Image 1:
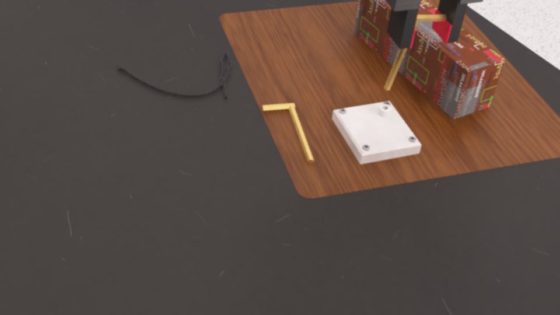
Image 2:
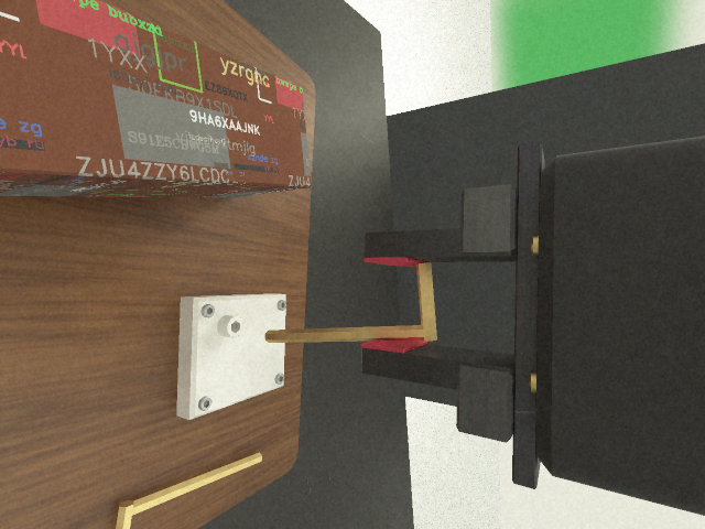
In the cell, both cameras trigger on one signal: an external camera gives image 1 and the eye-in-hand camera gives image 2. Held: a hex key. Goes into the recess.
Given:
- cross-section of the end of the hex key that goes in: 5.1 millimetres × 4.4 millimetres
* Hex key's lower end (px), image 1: [386, 88]
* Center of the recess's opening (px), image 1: [385, 107]
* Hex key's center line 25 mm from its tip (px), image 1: [397, 63]
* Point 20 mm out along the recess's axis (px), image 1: [389, 86]
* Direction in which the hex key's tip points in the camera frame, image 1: [-0.21, 0.68, 0.70]
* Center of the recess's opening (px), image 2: [235, 327]
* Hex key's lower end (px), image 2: [267, 336]
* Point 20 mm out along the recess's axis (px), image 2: [269, 331]
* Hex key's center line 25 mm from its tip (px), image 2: [321, 335]
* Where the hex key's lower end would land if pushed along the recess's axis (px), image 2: [235, 332]
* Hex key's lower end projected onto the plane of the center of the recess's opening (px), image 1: [382, 108]
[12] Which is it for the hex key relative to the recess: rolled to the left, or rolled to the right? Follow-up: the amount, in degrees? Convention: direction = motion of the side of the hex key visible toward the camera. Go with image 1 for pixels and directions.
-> Unclear from this view: somewhere between 22.0° left and 6.0° right. I'd look again from closer, or from another side.
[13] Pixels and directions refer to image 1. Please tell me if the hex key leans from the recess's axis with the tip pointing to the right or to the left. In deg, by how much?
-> 8.7° left
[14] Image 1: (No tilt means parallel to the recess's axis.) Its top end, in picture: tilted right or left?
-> right
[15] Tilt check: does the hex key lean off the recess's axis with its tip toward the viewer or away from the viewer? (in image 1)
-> Away
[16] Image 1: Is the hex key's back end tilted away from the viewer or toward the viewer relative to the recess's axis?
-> Toward
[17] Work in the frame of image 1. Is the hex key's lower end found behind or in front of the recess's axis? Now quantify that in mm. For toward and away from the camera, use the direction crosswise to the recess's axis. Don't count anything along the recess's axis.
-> 1.4 mm in front
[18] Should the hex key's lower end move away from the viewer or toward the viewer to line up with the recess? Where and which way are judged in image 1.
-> Away
